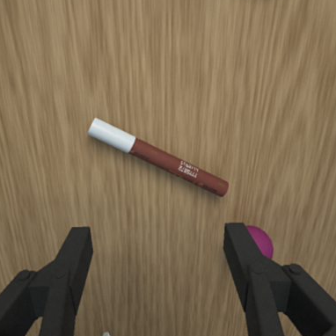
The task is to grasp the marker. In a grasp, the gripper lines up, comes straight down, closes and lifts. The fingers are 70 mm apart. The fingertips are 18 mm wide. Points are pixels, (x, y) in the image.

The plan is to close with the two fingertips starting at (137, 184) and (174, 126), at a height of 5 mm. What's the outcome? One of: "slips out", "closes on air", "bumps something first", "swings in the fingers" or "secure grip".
secure grip
